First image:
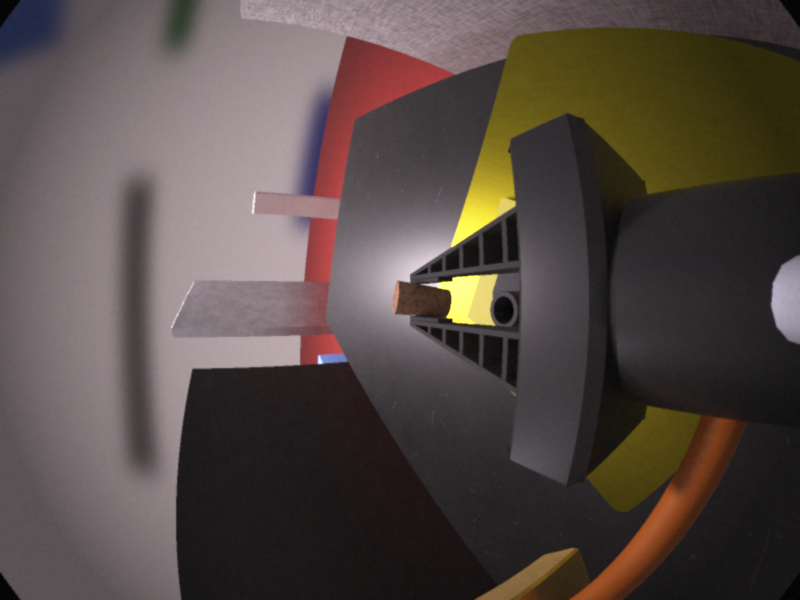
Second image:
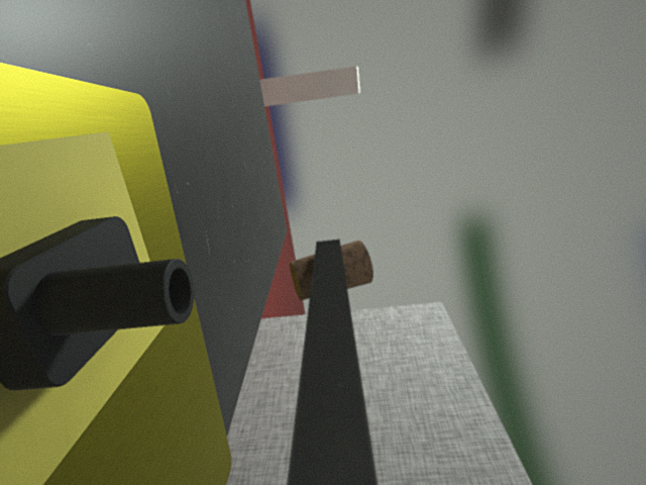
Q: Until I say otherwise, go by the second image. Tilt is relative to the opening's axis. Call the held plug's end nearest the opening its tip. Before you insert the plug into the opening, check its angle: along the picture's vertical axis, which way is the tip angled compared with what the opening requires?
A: Down

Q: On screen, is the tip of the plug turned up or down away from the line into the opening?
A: down

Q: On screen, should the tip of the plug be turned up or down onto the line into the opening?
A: up

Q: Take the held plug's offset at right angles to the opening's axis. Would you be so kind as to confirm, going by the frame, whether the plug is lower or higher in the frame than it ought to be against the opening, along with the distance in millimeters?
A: Lower, 0.8 mm

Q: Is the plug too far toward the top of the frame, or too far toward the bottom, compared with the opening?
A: Too far toward the bottom

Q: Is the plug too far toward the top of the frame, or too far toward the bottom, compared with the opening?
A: Too far toward the bottom

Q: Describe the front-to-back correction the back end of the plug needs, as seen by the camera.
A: Leaning toward the camera

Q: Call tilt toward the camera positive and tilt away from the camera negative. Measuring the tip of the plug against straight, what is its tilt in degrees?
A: +17°

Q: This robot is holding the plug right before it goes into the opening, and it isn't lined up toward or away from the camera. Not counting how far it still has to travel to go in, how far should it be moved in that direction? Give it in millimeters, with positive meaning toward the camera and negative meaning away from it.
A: +5.4 mm
